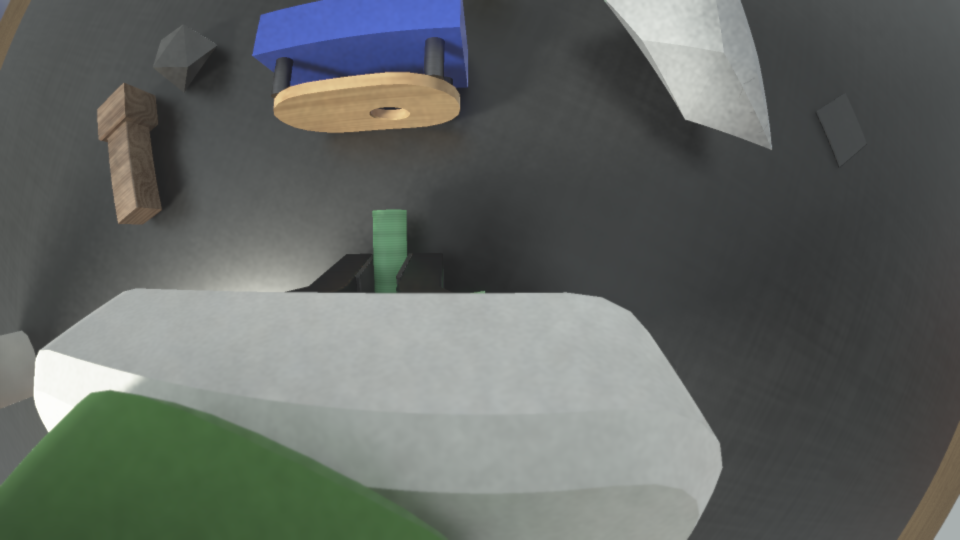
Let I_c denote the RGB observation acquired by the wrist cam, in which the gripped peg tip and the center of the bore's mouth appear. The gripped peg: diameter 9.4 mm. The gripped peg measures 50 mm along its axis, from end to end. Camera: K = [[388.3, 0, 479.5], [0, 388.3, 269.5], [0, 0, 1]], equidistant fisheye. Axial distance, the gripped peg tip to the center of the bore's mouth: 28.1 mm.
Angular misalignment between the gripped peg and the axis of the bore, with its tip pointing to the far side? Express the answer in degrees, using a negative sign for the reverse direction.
-2

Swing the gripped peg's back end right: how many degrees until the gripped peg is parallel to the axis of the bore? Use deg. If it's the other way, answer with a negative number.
-1

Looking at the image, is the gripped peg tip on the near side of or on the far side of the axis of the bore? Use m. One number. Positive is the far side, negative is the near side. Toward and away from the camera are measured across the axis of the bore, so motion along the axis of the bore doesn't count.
-0.0002
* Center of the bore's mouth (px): [389, 113]
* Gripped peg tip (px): [389, 210]
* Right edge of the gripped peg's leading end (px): [406, 210]
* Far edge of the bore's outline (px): [389, 119]
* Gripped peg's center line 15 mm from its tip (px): [390, 264]
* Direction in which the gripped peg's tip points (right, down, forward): [-0.01, -0.99, -0.10]
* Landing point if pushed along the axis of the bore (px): [391, 113]
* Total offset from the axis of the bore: 0.0007 m
